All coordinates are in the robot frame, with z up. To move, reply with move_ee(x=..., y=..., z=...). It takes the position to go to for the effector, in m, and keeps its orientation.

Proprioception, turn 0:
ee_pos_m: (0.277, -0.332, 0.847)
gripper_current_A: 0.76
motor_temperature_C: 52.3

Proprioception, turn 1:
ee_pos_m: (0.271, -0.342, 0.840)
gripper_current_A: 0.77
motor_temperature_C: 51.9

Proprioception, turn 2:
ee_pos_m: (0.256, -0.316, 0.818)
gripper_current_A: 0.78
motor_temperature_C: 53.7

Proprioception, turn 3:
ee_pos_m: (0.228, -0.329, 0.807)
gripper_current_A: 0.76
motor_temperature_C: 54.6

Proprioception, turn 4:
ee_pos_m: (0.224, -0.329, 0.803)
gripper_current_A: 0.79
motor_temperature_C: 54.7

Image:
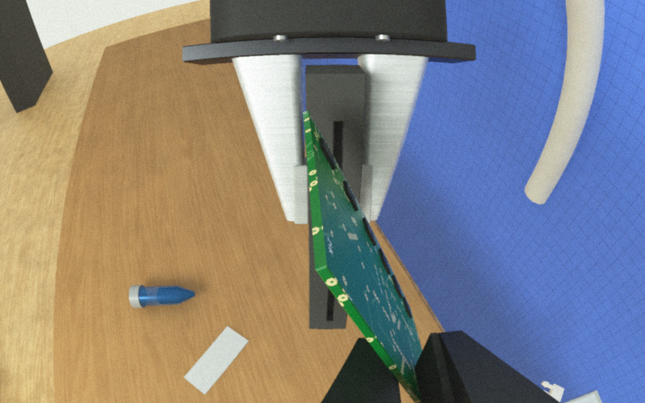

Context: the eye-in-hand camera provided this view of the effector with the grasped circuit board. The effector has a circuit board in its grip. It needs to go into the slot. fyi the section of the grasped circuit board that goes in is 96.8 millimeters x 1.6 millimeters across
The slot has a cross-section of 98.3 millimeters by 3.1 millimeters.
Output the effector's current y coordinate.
-0.329 m

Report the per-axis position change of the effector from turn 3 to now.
(-0.004, 0.000, -0.004)

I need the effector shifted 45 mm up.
move_ee(x=0.224, y=-0.329, z=0.848)
